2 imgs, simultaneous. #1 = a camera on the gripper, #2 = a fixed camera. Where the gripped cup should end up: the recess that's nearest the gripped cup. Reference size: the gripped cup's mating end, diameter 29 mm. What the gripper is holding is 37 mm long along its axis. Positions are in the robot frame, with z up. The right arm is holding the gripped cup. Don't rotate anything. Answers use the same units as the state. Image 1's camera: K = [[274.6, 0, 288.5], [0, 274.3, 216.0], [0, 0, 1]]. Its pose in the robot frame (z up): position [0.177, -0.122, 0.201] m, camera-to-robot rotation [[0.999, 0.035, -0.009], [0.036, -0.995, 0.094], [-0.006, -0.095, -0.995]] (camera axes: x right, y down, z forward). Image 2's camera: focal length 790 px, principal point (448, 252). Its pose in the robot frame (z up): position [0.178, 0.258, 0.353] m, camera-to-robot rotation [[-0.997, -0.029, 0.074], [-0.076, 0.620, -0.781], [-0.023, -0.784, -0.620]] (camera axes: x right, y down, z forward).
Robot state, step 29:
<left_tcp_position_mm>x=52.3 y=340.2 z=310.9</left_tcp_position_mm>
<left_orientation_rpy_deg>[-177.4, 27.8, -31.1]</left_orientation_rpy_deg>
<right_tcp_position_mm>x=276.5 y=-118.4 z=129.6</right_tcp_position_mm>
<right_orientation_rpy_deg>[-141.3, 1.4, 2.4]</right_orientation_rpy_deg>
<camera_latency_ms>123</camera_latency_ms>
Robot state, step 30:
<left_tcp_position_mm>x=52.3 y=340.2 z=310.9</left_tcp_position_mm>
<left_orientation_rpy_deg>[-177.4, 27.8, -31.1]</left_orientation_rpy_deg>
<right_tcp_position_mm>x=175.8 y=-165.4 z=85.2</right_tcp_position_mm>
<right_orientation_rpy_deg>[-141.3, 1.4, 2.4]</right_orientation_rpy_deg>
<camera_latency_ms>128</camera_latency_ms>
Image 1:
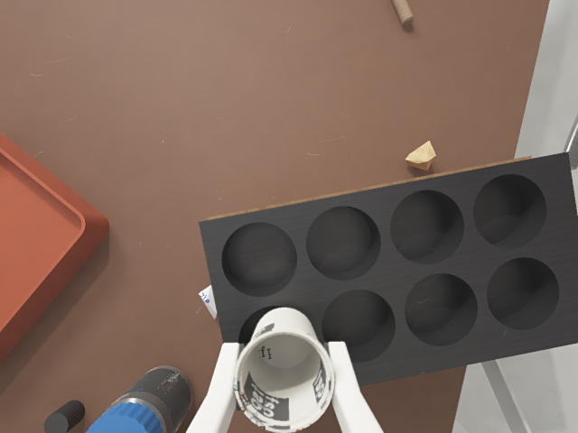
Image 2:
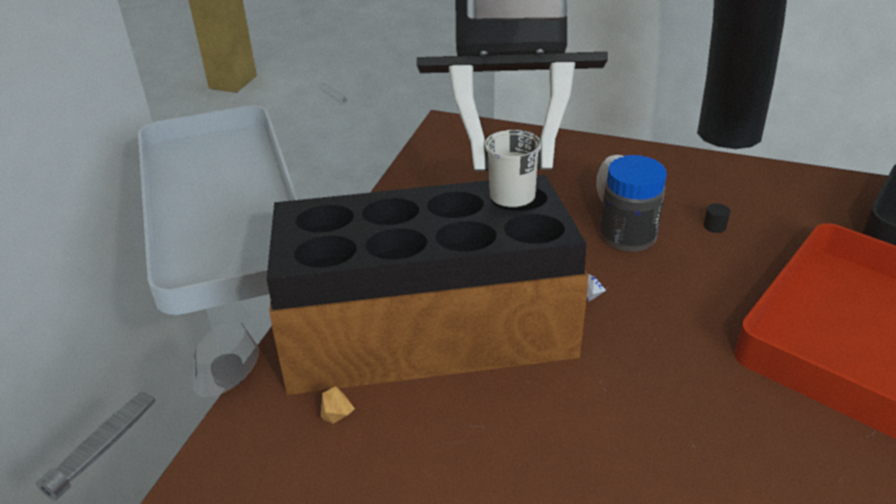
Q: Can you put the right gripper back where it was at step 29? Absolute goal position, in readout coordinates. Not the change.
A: x=276.5 y=-118.4 z=129.6

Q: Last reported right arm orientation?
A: [-141.3, 1.4, 2.4]

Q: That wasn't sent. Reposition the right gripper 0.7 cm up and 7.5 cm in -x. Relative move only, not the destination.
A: x=-75.0 y=0.0 z=7.0
